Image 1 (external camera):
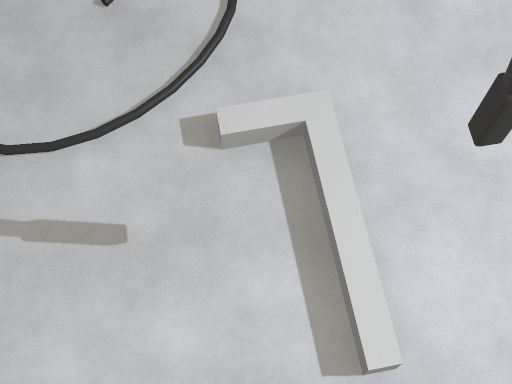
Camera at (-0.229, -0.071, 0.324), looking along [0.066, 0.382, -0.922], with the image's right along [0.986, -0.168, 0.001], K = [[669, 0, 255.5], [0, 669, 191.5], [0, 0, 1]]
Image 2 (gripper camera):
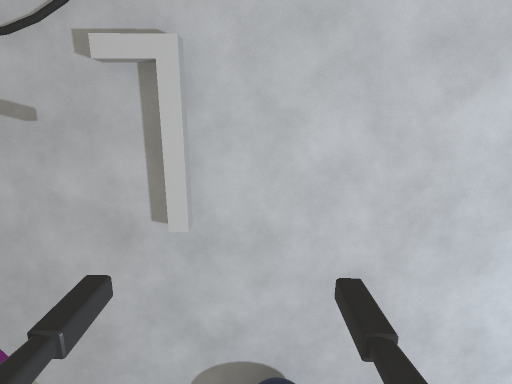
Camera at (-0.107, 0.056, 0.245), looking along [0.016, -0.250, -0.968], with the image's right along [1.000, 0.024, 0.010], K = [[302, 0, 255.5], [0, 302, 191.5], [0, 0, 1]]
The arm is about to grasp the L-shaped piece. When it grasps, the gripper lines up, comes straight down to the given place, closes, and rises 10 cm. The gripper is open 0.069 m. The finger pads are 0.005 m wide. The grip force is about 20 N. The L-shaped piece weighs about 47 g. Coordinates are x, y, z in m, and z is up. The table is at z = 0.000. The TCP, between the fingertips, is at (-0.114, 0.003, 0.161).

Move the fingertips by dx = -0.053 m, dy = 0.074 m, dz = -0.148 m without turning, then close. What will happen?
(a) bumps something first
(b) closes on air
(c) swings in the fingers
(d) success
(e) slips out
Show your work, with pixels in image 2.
Open fingertips: (121, 80) and (216, 82)
Their height above the table: 0.013 m
Way in: clear.
The fingers overlap it by 0.004 m from their tips.
Width at the pads: 0.015 m
Once gripped, the pads press on it head-on.
Weight: about 47 g
Center of mass: (164, 119), 0.028 m horizontally from the middle of where it's gripped
The pads can hold that.
Answer: d
